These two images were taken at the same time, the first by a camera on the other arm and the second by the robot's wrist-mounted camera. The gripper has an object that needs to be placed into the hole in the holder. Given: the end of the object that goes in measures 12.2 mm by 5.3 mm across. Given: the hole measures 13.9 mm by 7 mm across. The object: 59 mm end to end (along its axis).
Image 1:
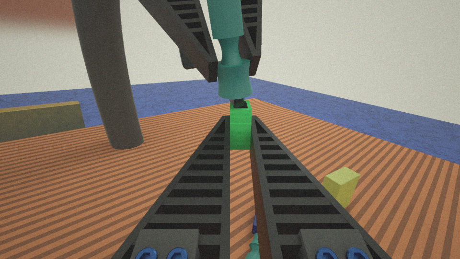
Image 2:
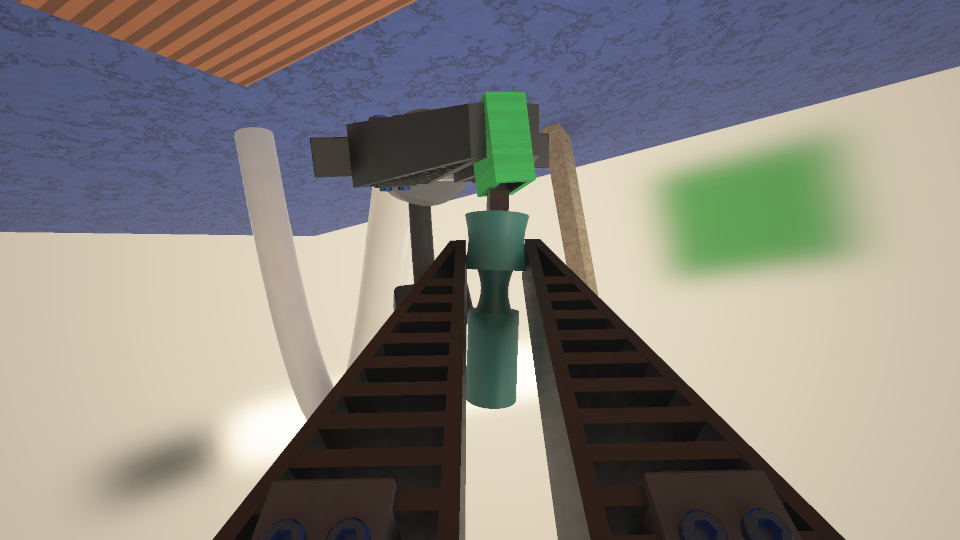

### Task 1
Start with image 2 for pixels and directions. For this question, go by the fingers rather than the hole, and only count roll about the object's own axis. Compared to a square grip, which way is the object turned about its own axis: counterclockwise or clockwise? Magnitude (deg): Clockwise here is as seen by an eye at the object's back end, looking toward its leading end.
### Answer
Clockwise, 2°
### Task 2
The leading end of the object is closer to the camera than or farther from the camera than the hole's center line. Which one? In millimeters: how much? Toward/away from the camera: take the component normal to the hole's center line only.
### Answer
0 mm
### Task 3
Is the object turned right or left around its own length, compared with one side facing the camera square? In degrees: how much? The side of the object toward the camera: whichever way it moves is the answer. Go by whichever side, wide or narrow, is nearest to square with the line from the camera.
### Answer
Right, 5°
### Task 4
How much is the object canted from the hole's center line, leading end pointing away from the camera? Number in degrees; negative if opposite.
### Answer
-1
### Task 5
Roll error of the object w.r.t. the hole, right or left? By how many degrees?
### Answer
Left, 13°
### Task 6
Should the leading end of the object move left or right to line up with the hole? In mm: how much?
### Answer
Right, 2 mm
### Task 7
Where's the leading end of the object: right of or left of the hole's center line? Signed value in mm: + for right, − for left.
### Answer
-2
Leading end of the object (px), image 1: (236, 103)
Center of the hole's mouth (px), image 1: (240, 104)
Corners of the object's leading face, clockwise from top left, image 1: (229, 101), (238, 99), (243, 106), (234, 108)
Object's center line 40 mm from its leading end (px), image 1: (226, 22)
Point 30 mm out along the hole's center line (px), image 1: (241, 46)
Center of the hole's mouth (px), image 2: (504, 188)
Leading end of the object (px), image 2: (497, 192)
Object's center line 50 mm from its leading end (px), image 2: (491, 365)
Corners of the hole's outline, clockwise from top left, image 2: (486, 195), (501, 183), (525, 182), (508, 193)
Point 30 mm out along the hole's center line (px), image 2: (517, 292)
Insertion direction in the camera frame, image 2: [-0.12, -0.99, 0.02]
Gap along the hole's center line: 1 mm
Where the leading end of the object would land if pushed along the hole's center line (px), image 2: (497, 189)
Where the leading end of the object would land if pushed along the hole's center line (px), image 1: (236, 104)
